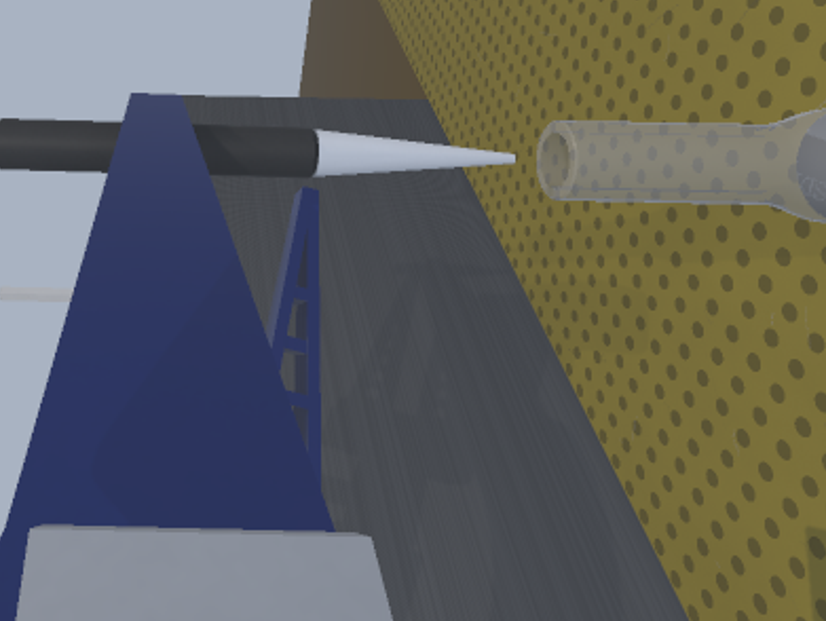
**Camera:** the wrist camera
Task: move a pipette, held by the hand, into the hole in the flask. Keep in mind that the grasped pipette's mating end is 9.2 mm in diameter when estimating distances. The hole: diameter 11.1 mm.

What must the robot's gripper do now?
It's lined up and straight, so guide it straight in.

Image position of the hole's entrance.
(554, 160)

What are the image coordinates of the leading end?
(513, 158)

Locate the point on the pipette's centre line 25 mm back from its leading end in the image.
(385, 155)

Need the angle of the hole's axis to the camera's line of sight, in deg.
63

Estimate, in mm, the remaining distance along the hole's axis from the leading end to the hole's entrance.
8 mm

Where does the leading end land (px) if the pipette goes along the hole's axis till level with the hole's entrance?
(554, 159)

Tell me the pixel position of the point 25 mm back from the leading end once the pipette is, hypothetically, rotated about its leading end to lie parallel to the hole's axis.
(385, 156)
